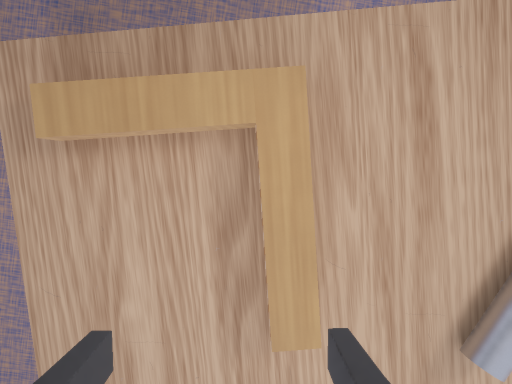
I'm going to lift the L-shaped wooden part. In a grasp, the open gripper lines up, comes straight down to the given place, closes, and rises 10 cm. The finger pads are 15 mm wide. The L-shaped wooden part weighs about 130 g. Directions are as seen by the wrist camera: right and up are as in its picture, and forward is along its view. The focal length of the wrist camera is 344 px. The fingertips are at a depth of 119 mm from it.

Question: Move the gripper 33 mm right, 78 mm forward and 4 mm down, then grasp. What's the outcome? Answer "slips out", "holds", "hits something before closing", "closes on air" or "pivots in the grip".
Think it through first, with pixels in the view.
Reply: Open fingertips: (228, 295) and (356, 294)
Their height above the table: 31 mm
Way in: clear.
Between the pads: nothing. They close 6 mm short of it.
Answer: closes on air
